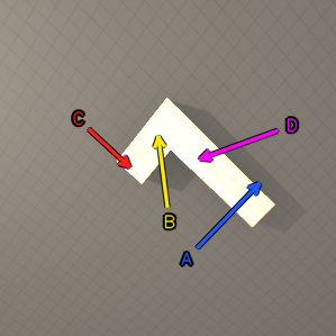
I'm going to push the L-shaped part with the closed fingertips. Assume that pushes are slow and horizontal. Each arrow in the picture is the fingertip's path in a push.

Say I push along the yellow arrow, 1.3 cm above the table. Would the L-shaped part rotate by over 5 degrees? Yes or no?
Yes

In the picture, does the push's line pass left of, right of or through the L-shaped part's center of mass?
Left of it

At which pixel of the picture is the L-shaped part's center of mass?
(196, 162)

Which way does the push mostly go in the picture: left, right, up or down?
up
